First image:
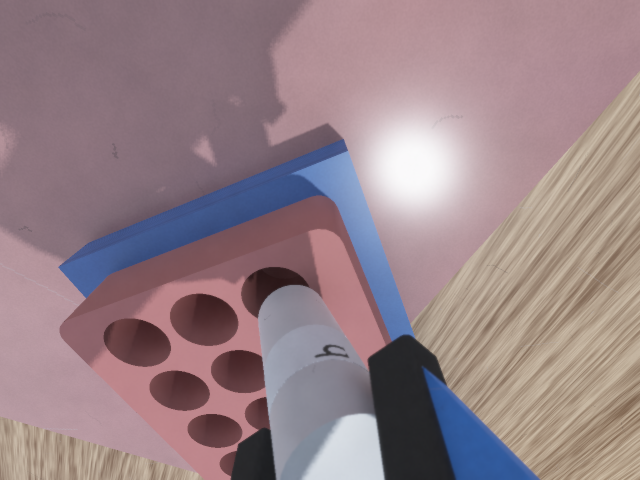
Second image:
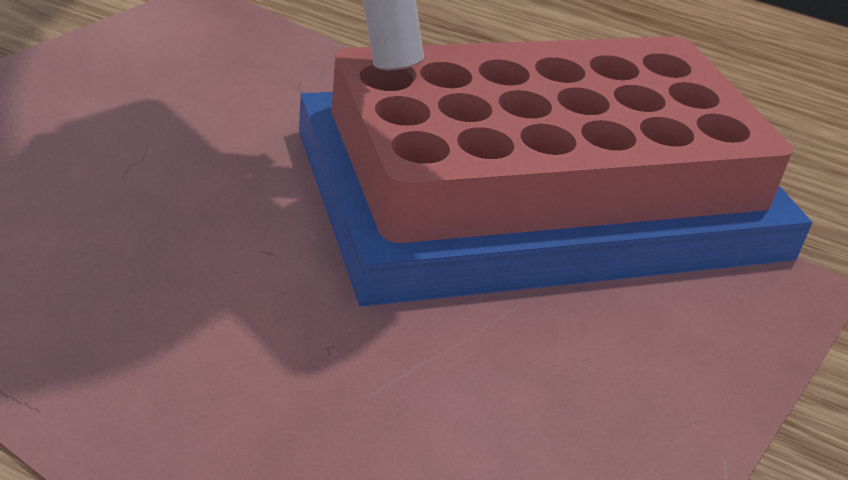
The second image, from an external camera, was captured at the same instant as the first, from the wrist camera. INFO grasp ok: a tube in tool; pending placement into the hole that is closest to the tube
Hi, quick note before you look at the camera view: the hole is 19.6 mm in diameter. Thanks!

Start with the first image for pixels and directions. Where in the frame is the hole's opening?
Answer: (276,296)
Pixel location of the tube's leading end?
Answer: (292,316)
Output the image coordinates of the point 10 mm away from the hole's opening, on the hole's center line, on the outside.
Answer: (272,320)
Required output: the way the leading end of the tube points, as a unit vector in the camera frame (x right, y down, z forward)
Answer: [-0.22, -0.20, 0.95]
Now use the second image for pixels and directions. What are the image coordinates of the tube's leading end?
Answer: (399,63)
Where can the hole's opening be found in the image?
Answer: (386,77)
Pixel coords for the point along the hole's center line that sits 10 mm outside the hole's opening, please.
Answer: (388,52)
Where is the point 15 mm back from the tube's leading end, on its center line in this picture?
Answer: (392,22)
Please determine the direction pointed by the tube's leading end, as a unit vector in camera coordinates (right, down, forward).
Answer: [0.14, 0.90, 0.41]
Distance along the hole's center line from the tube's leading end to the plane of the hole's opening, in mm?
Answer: 3.9 mm
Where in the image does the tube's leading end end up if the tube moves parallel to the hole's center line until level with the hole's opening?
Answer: (398,72)
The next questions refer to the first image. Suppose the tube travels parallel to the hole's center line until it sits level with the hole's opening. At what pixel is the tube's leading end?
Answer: (293,307)
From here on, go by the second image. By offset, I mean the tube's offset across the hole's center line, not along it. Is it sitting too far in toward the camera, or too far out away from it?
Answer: Too far out away from it
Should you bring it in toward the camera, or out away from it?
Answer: In toward the camera
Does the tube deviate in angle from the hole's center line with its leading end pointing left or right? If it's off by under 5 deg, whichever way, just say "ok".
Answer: Right
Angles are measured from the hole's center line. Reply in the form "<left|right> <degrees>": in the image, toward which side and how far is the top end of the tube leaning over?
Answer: left 15
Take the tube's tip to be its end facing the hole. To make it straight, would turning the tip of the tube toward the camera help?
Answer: No
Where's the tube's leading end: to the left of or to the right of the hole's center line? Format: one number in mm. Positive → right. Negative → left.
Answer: 4.1
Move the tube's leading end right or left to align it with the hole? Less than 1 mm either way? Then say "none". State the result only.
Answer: Left
